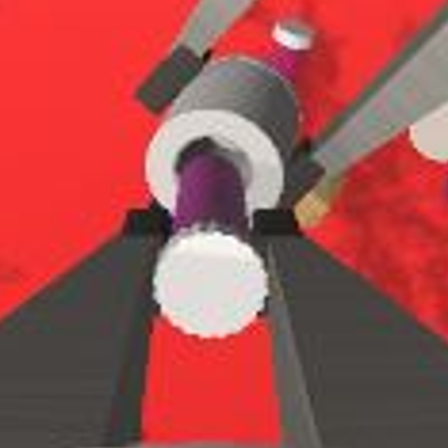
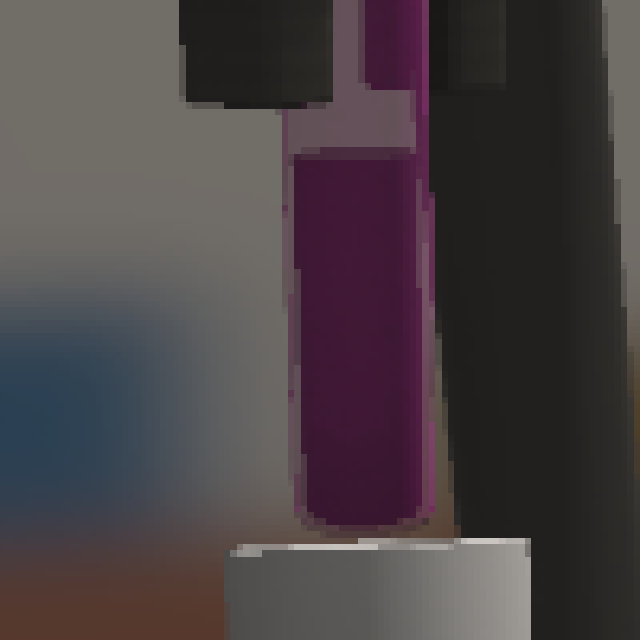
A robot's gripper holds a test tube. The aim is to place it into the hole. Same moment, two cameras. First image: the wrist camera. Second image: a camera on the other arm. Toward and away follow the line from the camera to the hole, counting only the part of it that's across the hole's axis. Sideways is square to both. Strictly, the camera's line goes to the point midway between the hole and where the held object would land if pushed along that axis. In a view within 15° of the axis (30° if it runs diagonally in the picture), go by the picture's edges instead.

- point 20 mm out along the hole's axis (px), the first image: (194, 219)
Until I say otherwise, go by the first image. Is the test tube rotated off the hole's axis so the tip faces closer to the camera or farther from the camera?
farther
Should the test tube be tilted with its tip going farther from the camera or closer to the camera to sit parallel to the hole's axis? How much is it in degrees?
closer, 17°
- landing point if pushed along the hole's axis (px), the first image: (213, 179)
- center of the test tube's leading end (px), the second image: (364, 517)
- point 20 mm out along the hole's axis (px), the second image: (368, 337)
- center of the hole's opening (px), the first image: (213, 172)
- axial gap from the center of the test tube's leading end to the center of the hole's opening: 2.6 mm
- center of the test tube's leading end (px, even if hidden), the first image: (211, 185)
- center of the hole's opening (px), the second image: (376, 545)
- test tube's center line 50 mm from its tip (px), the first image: (210, 258)
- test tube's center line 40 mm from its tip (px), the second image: (354, 102)
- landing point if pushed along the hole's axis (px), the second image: (365, 545)
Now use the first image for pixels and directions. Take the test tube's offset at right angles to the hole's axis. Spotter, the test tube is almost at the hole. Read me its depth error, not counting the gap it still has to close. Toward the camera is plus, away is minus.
-1.6 mm
